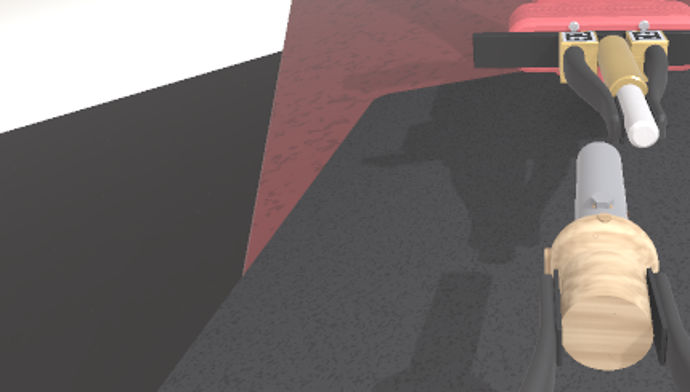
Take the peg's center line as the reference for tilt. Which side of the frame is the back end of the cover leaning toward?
Left
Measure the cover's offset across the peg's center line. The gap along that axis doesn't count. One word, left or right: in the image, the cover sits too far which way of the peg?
left
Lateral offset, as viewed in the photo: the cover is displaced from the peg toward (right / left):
Left
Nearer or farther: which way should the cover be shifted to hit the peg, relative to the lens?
Nearer
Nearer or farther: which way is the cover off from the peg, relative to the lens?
Farther
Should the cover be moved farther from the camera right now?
No
